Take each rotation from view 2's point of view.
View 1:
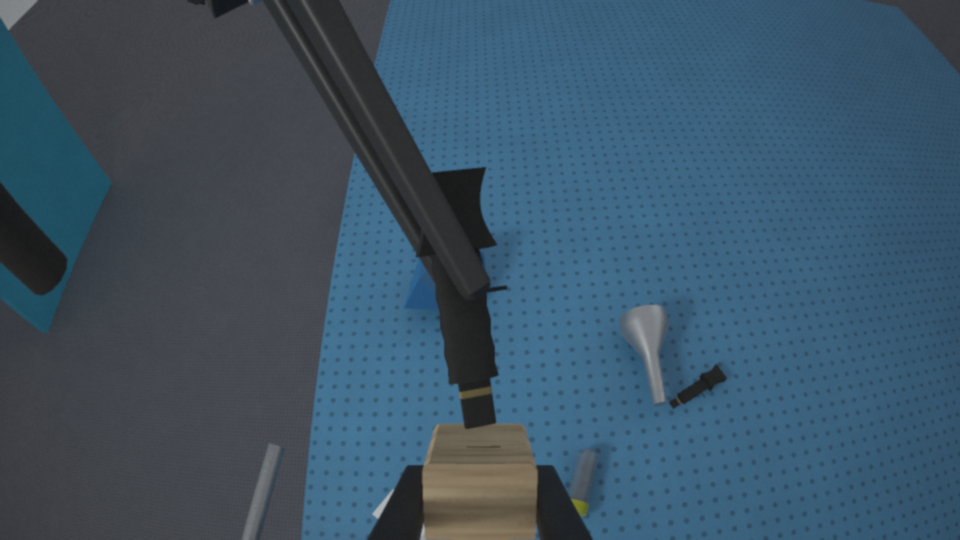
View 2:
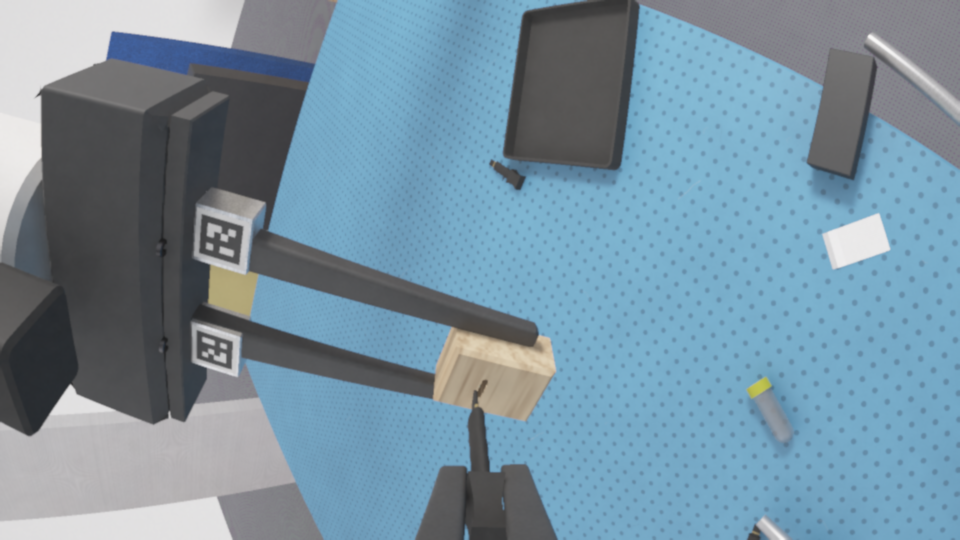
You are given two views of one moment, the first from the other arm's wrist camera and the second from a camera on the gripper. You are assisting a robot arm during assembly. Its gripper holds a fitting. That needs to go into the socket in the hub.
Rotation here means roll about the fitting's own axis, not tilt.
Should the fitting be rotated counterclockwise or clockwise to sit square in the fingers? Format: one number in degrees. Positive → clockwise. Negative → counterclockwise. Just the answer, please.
-8
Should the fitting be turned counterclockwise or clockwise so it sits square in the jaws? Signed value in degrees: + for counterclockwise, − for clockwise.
8
